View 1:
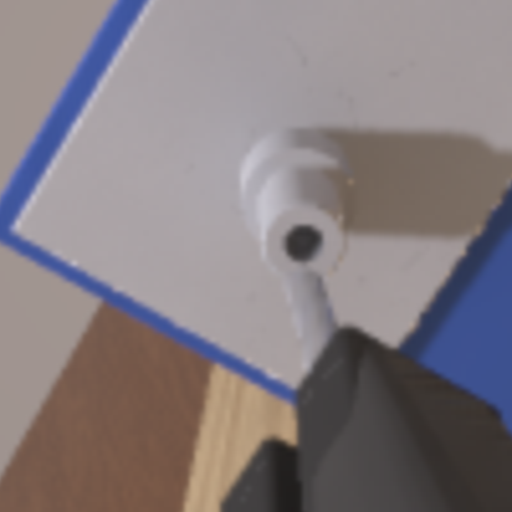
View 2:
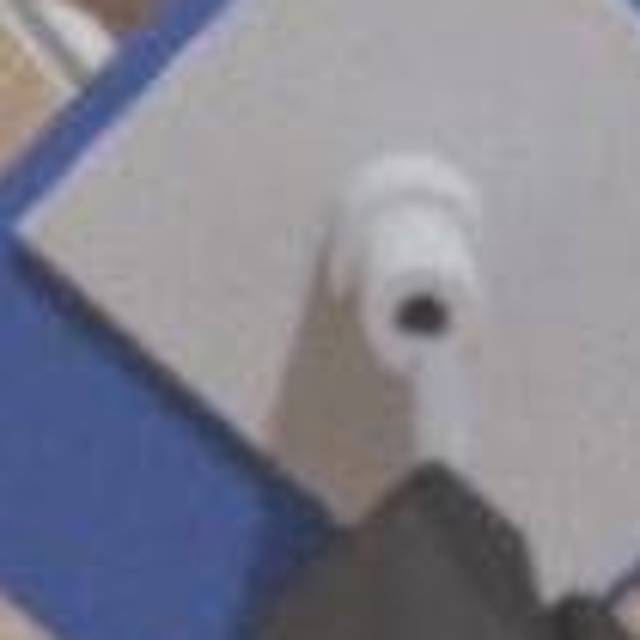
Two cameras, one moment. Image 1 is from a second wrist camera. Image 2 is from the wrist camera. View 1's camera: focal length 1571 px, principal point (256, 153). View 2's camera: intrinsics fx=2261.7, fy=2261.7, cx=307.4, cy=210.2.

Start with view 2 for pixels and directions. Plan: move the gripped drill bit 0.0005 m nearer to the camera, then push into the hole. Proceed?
No. That move goes the wrong way. Swing the gripped drill bit's rear end 2.6° to the right and 3.5° nearer to the camera, pivoting on its leading end. Move the gripped drill bit 0.0005 m further from the camera. Then push it straight in.
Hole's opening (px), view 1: (303, 243)
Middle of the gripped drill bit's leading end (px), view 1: (303, 284)
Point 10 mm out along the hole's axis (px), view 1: (308, 277)
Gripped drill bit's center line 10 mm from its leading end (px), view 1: (315, 324)
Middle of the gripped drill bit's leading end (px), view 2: (433, 369)
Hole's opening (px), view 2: (422, 320)
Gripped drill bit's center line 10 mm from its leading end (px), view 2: (438, 432)
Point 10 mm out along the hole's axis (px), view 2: (431, 367)
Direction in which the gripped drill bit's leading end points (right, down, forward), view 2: [0.02, -0.35, 0.94]
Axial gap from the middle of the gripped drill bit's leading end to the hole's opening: 0.0118 m
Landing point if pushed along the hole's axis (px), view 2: (422, 313)
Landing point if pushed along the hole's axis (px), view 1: (298, 244)
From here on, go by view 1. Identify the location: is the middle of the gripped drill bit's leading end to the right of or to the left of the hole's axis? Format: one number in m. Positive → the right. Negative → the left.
-0.0005
